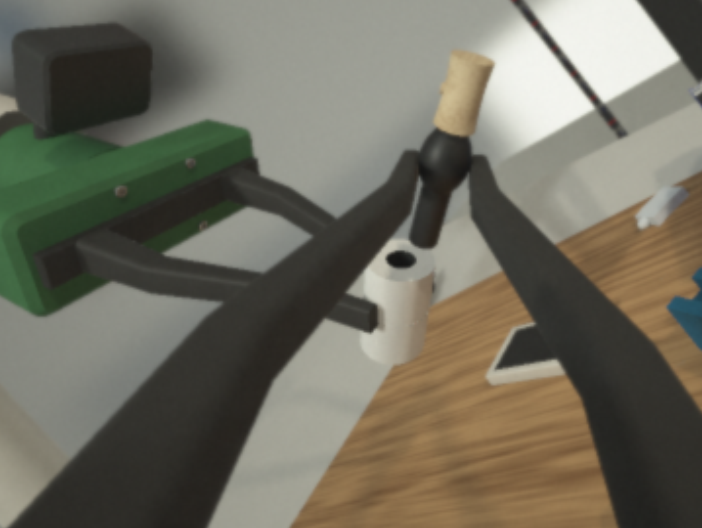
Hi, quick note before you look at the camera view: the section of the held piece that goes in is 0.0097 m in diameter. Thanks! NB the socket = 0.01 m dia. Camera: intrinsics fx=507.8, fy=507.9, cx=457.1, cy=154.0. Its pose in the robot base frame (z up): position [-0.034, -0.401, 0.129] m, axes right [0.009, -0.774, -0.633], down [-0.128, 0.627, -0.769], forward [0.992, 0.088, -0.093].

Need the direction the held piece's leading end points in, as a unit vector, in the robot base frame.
[0.28, 0.78, -0.56]

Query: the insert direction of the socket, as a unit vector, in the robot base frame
[0.29, 0.70, -0.65]

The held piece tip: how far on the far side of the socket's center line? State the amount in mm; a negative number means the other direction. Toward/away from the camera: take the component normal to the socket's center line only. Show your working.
Leading end at (422, 240), socket at (401, 259)
Gap along the axis ≈ 17.5 mm
Pushed straight in, it lands at (417, 284)
Its miss has a component of 23.0 px toward the camera
Scale that way ≈ 1.81 px/mm
Offset = 23.0 / 1.81 = 12.7 mm
Answer: -12.7

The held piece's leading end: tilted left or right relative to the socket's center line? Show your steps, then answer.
Leading end at (422, 240)
50 mm back along its center line: (462, 96)
If it were straight, that would be at (441, 92)
The difference has a component of 22.0 px right
At about 3.54 px/mm, that's 22.0 / 3.54 = 6.2 mm
Its back end leans asin(6.2 / 50) = 7° that way, so its leading end points left
Answer: left
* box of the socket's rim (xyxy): [387, 251, 414, 268]
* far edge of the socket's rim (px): (402, 251)
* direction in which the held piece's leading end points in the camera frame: [-0.25, 0.88, 0.40]
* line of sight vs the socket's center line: 53°
